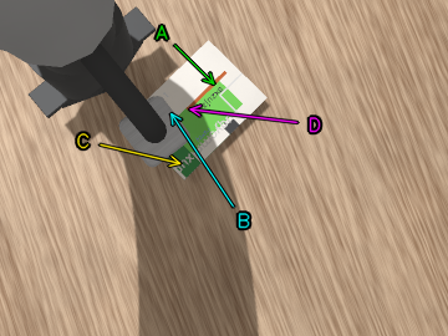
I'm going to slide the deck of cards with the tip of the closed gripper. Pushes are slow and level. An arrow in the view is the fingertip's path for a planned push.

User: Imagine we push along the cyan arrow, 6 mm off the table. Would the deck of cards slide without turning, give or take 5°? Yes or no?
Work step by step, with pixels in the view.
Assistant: The push goes from (233, 206) to (171, 113).
In the view, it goes mostly up.
The center of mass is at (196, 110).
The push's line passes left of the center of mass.
Pushing up, left of the center of mass, turns it clockwise.
Answer: No
